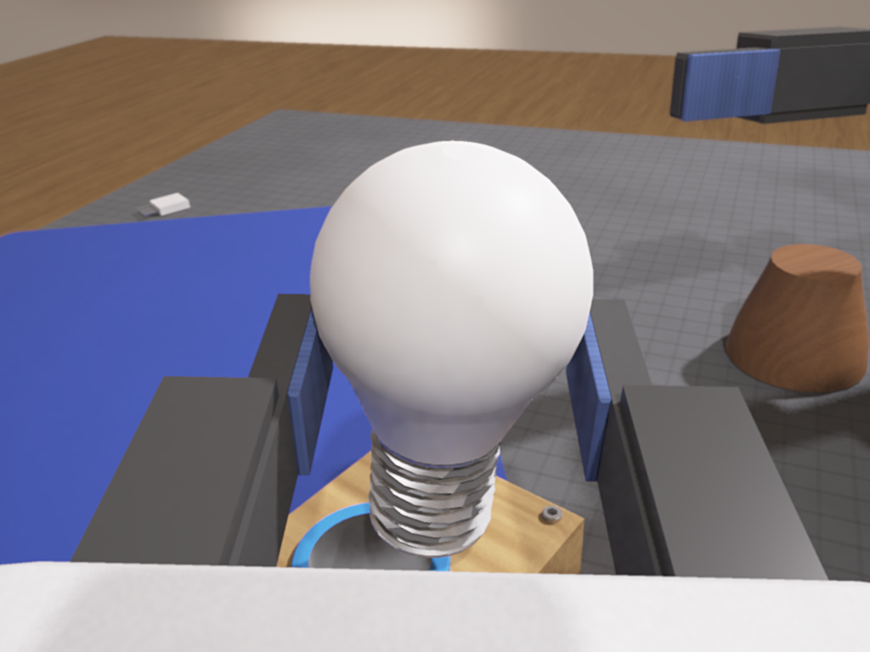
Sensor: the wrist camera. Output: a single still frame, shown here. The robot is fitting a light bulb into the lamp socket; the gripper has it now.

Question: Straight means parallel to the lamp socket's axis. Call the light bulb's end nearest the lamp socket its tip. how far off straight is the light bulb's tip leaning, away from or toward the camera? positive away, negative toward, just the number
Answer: +3°
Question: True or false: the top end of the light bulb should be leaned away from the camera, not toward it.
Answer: True
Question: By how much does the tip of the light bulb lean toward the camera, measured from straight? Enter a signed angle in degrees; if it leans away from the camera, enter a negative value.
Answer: -3°
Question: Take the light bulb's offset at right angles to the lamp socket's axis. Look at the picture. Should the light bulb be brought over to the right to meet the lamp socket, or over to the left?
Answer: left
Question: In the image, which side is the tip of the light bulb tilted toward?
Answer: Left
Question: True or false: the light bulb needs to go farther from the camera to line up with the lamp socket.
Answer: True
